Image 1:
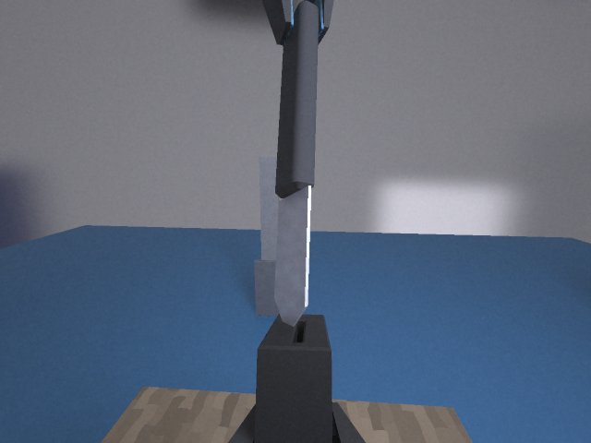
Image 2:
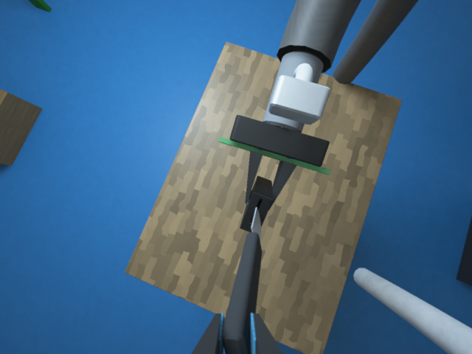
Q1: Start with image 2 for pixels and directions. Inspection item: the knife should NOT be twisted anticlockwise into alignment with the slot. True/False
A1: True
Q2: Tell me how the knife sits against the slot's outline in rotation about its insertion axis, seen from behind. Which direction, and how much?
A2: Counterclockwise, 30.7 degrees
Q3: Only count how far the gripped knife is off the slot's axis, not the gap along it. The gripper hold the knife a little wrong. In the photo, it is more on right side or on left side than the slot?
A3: Right side
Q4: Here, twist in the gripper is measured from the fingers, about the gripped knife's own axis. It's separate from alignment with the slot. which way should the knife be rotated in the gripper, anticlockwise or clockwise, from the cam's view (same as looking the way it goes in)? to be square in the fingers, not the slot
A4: clockwise
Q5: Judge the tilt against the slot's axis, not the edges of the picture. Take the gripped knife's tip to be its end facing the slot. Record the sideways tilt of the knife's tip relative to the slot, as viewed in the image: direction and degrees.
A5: Right, 1.9°
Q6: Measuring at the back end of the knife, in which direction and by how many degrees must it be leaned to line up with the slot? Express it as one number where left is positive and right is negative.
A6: -1.9°
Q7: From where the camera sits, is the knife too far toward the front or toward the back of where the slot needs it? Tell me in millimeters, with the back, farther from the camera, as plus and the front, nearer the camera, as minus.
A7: +4 mm
